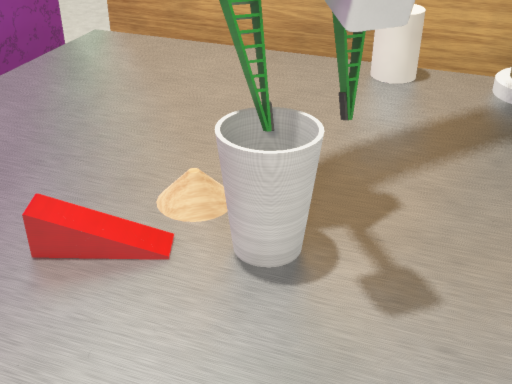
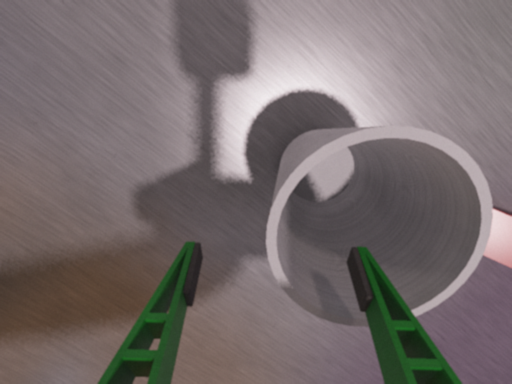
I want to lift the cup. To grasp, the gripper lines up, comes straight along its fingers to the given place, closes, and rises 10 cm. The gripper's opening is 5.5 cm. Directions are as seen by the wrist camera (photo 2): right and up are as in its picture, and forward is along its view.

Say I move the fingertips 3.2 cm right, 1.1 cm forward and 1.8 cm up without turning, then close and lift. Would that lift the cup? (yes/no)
no
